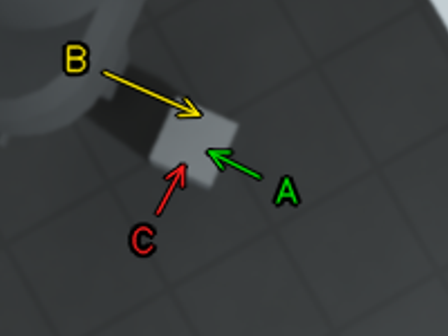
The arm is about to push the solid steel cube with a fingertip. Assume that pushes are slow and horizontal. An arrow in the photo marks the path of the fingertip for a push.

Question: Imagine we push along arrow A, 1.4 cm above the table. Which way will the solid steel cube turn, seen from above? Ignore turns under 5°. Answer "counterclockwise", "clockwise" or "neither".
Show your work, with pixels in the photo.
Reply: The push goes from (259, 177) to (210, 152).
In the photo, it goes mostly left.
The center of mass is at (193, 145).
The push's line passes through the center of mass.
Pushing left, through the center of mass, slides it with almost no turn.
Answer: neither
